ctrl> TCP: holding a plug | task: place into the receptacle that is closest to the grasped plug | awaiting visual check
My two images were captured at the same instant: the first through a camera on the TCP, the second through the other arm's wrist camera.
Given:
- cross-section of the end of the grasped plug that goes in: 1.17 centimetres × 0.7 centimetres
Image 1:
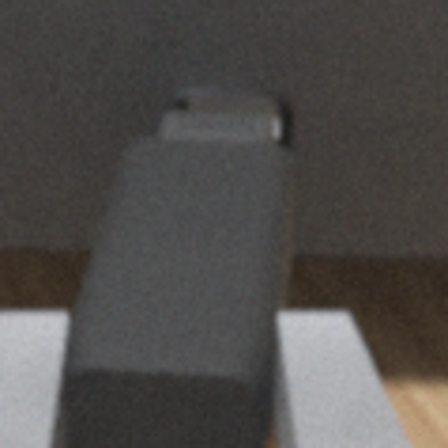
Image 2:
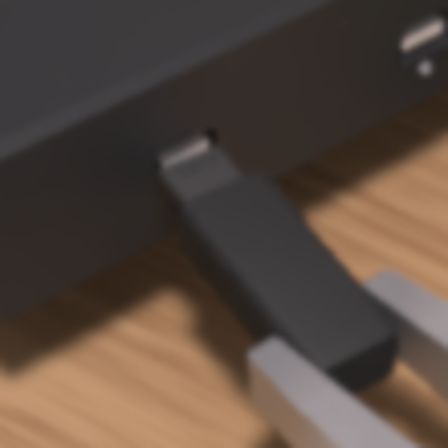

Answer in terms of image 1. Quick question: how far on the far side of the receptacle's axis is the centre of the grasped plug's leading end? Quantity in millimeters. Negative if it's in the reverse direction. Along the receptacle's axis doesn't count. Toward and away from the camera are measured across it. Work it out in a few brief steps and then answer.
Image 1: tip at [218, 144], receptacle at [233, 131]
Image 2: tip at [188, 171], receptacle at [188, 158]
Let g be the gap along the axis, d the offset away from image 1's camera, and s the offset to the right in image 1
s ≈ -1.6 mm
In image 1 it looks 1.1 mm out along the axis: 0.35 g + 0.94 d + 0.01 s = 1.1
In image 2 it looks 1.3 mm out along the axis: 0.76 g + 0.57 d + 0.32 s = 1.3
Solving: g = 2.1 mm, d = 0.4 mm
So: 0.4
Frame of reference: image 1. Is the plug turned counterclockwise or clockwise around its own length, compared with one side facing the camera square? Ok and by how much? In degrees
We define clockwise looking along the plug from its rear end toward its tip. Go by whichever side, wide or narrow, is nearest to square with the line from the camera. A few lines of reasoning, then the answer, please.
Across its tip, its midline runs from [162, 141] to [275, 146]
Square to the camera, that would run from [162, 132] to [274, 155]
So it's rolled about 10° counterclockwise
So: 10° counterclockwise
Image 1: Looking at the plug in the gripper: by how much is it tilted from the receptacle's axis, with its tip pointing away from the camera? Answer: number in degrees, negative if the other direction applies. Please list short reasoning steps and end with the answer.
If it were straight, the plug would be seen about 21° from end-on
It's seen about 27° from end-on
Its rear end leans 27 - 21 = 6° away from the camera, so its tip points toward the camera
So: -6
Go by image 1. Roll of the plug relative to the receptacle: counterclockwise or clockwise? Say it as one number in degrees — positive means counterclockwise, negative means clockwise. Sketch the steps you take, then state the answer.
Across its tip, its midline runs from [162, 141] to [275, 146]
Matched to the receptacle, that would run from [162, 140] to [275, 148]
So it's rolled about 1° counterclockwise
So: 1
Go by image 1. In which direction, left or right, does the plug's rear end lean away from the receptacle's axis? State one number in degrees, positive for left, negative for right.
7
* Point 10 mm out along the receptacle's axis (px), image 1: [236, 167]
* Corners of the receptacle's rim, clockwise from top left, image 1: [174, 95], [294, 98], [291, 167], [172, 164]
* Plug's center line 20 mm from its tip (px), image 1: [198, 240]
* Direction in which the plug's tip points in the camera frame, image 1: [0.11, -0.38, 0.92]
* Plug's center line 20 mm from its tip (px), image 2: [253, 248]
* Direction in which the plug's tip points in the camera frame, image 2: [-0.58, -0.71, 0.40]
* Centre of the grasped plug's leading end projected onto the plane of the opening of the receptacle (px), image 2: [181, 165]
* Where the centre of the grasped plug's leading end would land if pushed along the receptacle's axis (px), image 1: [218, 137]
